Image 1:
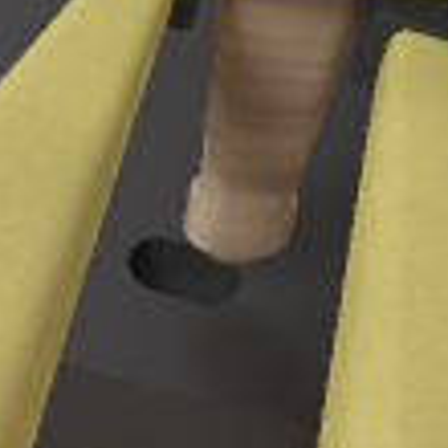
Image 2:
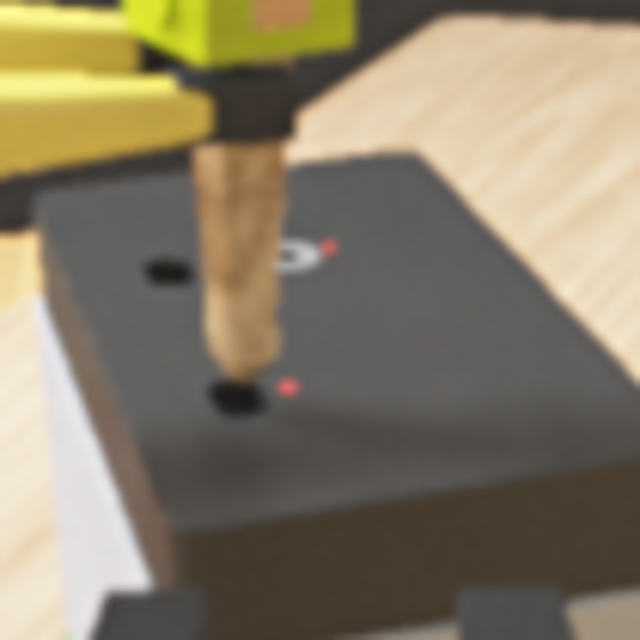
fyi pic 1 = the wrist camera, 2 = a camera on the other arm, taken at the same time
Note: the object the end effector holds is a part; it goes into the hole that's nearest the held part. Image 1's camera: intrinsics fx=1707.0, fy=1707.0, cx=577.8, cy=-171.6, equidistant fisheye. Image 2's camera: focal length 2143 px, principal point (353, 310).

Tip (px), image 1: (232, 251)
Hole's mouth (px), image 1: (184, 269)
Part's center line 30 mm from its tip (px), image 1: (278, 44)
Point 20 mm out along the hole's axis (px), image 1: (214, 149)
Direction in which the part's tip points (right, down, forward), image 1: [-0.27, 0.82, 0.50]
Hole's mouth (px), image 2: (239, 396)
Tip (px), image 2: (242, 374)
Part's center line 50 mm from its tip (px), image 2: (237, 5)
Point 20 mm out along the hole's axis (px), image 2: (231, 261)
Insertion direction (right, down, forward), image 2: [0.03, 0.92, 0.40]
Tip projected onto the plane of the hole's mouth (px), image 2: (244, 411)
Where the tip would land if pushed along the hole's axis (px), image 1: (224, 282)
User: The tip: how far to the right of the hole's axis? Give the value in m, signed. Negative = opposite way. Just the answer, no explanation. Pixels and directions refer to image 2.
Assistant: +0.001
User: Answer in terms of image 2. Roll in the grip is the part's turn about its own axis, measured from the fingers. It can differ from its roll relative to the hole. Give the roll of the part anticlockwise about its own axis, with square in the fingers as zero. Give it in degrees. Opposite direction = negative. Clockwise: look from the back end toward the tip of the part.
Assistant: +14
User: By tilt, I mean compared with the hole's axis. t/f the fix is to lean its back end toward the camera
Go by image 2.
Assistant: true
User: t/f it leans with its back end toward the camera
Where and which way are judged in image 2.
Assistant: false
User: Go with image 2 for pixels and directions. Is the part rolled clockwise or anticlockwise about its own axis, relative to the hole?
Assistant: Anticlockwise
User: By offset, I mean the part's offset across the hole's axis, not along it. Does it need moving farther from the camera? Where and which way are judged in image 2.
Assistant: Yes.
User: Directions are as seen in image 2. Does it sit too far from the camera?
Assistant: No.
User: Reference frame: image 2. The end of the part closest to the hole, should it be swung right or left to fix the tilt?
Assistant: It should be swung right.
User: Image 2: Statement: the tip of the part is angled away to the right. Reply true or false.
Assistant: false
